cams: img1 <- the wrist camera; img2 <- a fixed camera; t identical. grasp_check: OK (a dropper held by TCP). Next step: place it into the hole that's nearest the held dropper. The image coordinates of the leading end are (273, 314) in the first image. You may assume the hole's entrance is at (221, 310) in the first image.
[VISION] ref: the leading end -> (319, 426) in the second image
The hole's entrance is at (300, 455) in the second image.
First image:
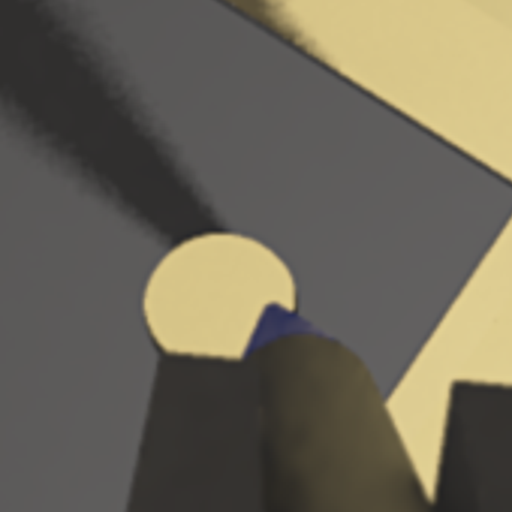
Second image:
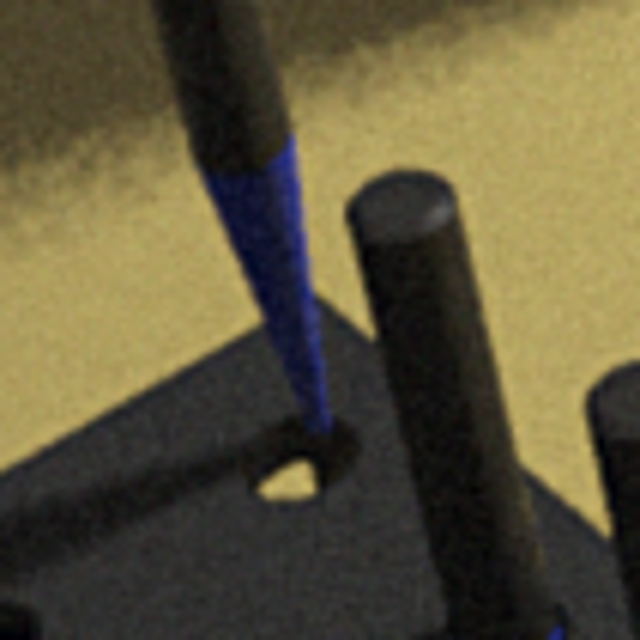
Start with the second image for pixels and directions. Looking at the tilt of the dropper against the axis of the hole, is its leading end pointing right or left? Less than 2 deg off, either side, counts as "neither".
neither
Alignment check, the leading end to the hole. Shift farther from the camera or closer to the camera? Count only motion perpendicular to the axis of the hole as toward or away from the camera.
Closer
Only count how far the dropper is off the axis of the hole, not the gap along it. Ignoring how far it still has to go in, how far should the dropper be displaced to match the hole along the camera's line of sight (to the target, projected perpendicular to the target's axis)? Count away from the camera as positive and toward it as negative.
-3.2 mm
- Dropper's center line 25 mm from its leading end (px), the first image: (292, 376)
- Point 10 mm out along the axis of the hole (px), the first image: (225, 333)
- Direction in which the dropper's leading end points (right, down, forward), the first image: [0.09, -0.16, 0.98]
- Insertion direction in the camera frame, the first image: [0.09, -0.16, 0.98]
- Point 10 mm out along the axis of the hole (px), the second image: (278, 378)
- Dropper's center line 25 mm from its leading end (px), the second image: (266, 230)
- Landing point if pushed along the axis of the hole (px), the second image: (319, 427)
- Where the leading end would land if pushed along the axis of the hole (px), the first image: (273, 313)
